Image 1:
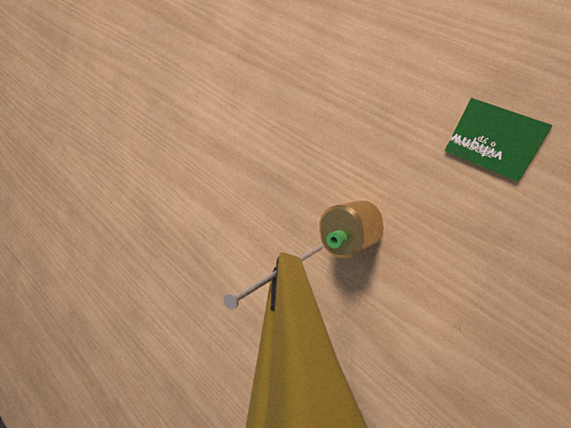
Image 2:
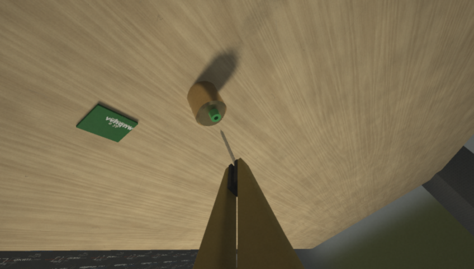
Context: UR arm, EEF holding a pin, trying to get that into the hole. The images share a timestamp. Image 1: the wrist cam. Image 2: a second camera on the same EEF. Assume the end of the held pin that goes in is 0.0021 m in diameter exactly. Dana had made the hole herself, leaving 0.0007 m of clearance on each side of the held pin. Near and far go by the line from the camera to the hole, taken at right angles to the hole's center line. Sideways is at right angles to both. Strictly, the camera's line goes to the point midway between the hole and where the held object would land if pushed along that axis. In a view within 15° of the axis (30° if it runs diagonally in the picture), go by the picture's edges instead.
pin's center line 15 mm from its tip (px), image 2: (227, 145)
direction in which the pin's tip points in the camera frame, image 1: [0.48, -0.17, 0.86]
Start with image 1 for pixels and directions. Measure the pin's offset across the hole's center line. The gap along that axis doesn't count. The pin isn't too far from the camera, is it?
No, it isn't.
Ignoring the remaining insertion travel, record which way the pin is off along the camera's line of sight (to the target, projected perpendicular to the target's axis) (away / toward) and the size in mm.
Toward, 1.3 mm
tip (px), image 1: (323, 245)
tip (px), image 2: (220, 129)
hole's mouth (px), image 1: (333, 240)
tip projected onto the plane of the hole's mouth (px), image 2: (214, 117)
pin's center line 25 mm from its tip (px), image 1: (296, 261)
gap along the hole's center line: 11.9 mm
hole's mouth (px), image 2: (216, 118)
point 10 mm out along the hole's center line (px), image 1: (322, 244)
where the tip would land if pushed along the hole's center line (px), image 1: (336, 240)
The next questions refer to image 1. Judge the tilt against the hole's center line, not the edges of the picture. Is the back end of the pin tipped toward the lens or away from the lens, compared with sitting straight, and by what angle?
Toward the lens, 4°
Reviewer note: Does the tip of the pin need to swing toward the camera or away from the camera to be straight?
The tip needs to swing 4° toward the camera.
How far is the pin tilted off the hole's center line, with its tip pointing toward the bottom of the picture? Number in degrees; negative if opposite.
-5
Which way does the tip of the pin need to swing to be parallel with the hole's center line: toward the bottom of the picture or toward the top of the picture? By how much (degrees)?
5 deg down
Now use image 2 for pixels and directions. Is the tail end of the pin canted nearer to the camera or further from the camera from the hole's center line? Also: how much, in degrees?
6 deg nearer
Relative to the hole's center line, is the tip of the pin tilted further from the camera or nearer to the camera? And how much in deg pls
6 deg further
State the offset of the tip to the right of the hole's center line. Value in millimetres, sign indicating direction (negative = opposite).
-1.0
